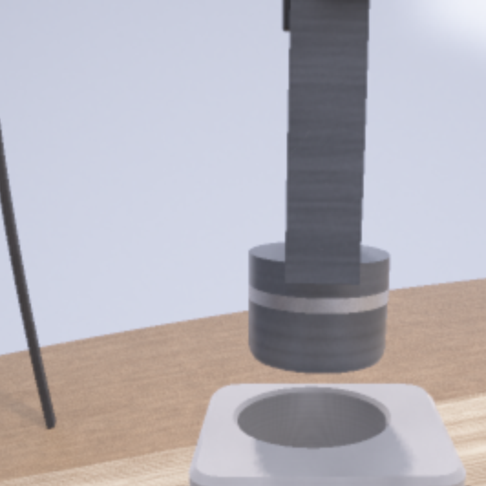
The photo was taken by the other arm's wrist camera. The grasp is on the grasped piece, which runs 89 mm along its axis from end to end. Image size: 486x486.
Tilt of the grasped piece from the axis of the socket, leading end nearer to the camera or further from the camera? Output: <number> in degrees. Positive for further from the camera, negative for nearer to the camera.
0
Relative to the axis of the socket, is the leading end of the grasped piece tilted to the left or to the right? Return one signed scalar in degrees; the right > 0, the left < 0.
-1
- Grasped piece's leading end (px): [316, 352]
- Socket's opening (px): [312, 414]
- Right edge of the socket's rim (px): [386, 414]
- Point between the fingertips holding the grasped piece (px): [325, 15]
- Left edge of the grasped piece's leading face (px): [252, 351]
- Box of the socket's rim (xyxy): [237, 388, 386, 445]
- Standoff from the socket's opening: 14 mm
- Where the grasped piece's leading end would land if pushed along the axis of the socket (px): [316, 410]
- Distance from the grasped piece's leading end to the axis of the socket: 3 mm
